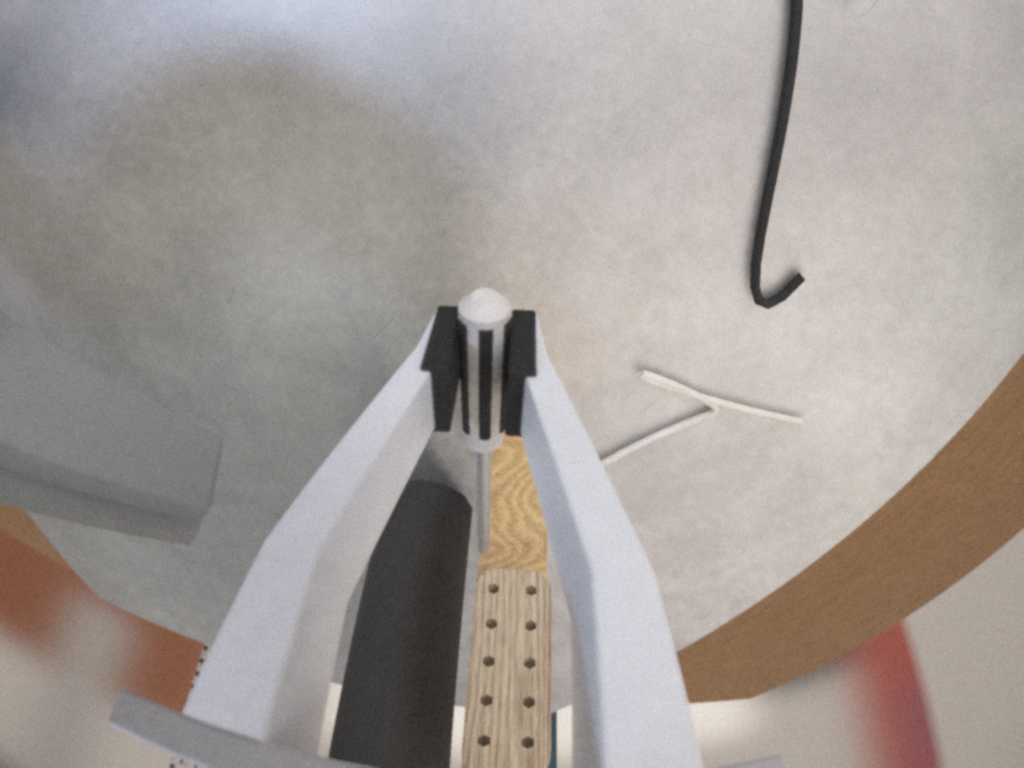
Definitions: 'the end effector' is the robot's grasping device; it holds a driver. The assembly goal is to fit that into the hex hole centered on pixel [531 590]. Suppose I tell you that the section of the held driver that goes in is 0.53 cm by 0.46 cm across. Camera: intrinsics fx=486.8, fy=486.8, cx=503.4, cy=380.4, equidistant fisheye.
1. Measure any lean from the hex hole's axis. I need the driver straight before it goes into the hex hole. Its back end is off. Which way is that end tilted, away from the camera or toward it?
Toward the camera.

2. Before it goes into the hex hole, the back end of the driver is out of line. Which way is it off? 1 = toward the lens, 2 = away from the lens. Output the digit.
1

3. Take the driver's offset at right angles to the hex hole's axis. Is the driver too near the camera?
No

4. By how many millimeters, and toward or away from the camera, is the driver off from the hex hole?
9 mm away from the camera.

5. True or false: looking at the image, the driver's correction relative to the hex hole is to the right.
True
